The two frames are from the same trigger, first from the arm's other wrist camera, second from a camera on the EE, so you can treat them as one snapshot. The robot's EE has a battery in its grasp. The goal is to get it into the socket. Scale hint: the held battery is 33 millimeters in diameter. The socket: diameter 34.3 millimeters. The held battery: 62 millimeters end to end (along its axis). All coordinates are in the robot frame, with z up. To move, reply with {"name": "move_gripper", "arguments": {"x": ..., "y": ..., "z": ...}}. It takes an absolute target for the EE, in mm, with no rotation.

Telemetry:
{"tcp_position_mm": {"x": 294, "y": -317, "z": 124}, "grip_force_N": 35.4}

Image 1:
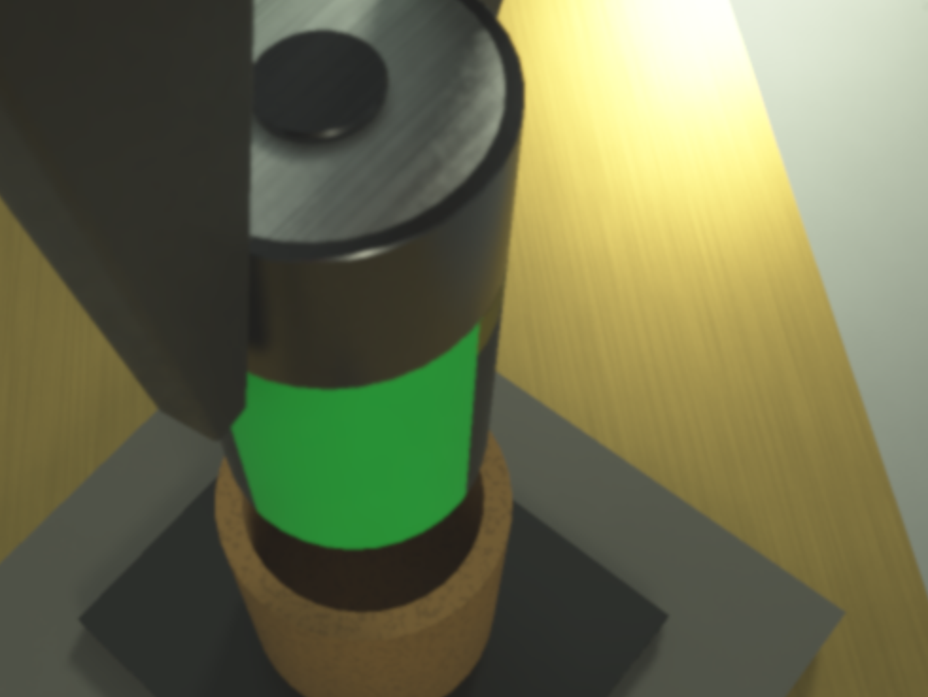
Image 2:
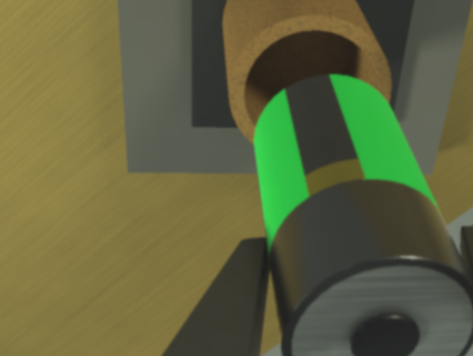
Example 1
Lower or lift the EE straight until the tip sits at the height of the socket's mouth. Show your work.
Now at {"x": 294, "y": -317, "z": 124}
Move by {"x": 0, "y": 0, "z": -23}
x: 294 + 0 = 294
y: -317 + 0 = -317
z: 124 - 23 = 101
Answer: {"name": "move_gripper", "arguments": {"x": 294, "y": -317, "z": 101}}
